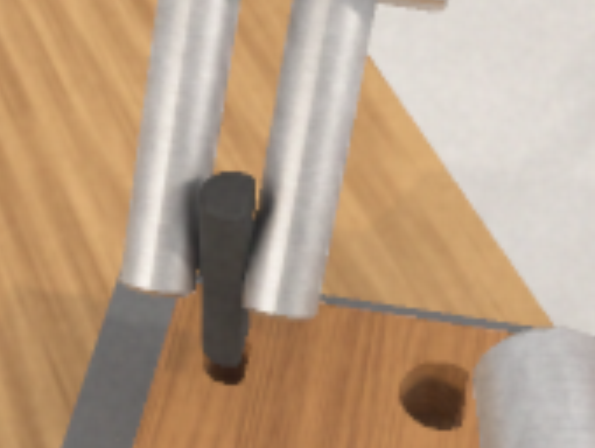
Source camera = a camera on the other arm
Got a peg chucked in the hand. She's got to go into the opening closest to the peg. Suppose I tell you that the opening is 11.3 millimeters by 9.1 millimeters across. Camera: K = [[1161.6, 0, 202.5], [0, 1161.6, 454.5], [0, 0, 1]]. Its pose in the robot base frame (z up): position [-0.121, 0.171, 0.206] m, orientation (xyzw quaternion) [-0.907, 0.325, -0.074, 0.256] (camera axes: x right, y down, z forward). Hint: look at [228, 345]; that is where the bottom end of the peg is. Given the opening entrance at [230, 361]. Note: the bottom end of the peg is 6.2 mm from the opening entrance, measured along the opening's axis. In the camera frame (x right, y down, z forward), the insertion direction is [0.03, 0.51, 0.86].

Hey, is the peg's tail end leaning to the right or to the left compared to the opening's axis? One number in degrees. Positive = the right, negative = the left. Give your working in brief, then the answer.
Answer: Tip at [228, 345]
30 mm back along its center line: [231, 241]
If it were straight, that would be at [226, 240]
The difference has a component of 4.4 px to the right
At about 5.9 px/mm, that's 4.4 / 5.9 = 0.7 mm
Its tail end leans asin(0.7 / 30) = 1° that way, so its tip points to the left
Answer: +1
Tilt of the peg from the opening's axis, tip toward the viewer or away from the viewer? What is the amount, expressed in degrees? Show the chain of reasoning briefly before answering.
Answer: If it were straight, the peg would be seen about 36° from end-on
It's seen about 36° from end-on
Its tail end leans 36 - 36 = 0°
Answer: 0 deg
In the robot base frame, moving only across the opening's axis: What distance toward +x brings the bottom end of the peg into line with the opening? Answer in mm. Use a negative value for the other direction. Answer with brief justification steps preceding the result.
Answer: Move to the right ≈ 0.3 mm, along [0.78, -0.62, 0.00]
Move away from the viewer ≈ 0.8 mm, along [0.62, 0.78, 0.00]
x: 0.3 × 0.78 + 0.8 × 0.62 = 0.7 mm
Answer: +0.7
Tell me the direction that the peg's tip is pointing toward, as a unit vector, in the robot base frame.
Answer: [-0.02, 0.02, -1.00]
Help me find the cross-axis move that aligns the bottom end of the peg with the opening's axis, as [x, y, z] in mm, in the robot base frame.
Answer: [0.7, 0.5, 0.0]
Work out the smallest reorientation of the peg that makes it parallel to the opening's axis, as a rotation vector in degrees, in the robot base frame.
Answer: [-1, -1, 0]
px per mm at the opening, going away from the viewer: 4.2
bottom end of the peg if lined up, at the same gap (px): [230, 342]
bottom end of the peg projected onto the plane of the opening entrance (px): [229, 364]
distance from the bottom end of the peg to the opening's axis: 0.9 mm
